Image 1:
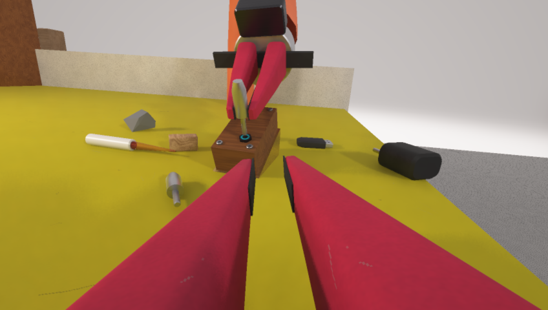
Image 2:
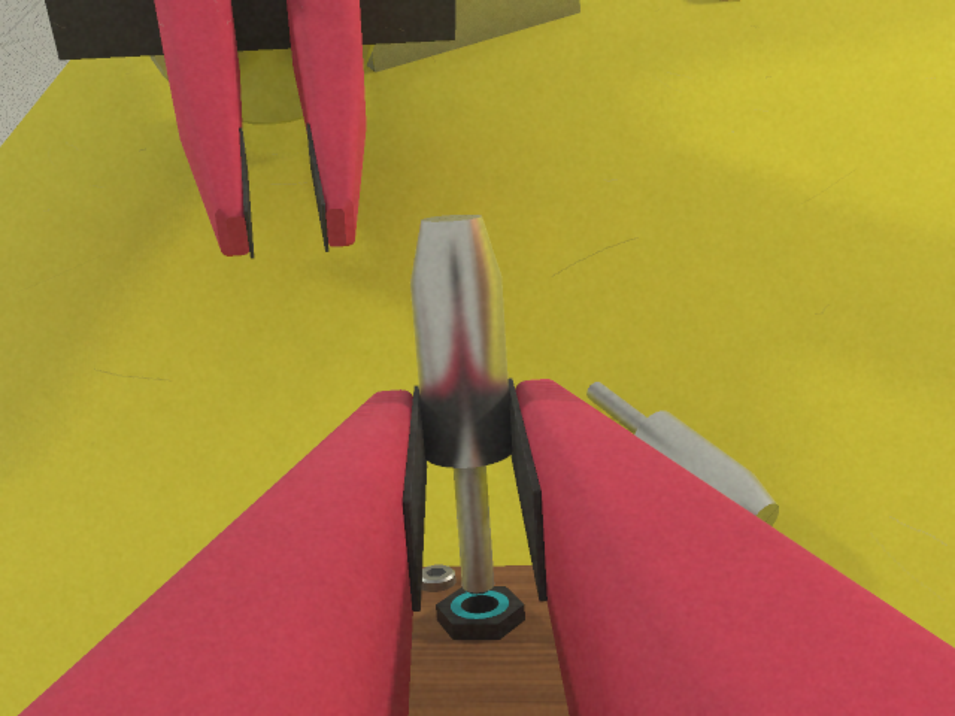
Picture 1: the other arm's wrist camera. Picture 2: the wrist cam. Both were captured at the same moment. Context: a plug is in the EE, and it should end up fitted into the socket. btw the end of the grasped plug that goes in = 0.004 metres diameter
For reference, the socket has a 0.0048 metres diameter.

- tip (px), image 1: (244, 134)
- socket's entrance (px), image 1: (245, 136)
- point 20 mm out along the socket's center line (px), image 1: (242, 115)
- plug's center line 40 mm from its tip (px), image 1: (238, 88)
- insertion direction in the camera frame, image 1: [0.04, 0.77, 0.63]
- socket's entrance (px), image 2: (479, 604)
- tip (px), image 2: (478, 589)
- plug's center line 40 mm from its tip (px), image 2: (455, 270)
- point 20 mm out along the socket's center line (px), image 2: (468, 453)
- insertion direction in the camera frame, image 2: [0.07, 0.96, 0.26]
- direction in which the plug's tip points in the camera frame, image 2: [0.06, 0.96, 0.26]
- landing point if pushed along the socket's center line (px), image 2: (479, 605)
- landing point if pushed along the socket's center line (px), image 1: (245, 136)

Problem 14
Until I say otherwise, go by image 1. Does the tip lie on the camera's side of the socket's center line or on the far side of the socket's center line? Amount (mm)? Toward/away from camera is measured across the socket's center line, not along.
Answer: far side, 0.2 mm

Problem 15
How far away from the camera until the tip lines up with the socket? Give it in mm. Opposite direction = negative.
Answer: -0.2
